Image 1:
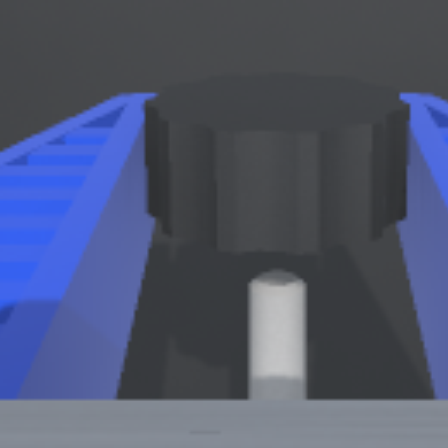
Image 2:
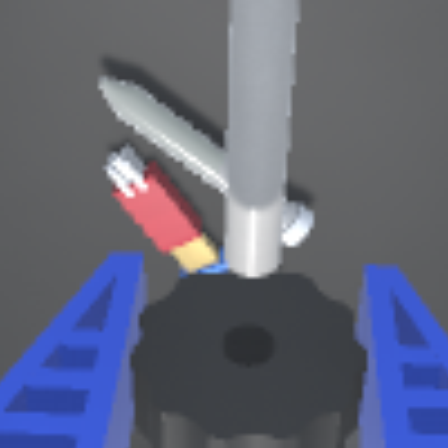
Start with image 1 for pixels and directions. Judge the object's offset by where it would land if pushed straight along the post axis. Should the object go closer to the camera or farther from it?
Farther
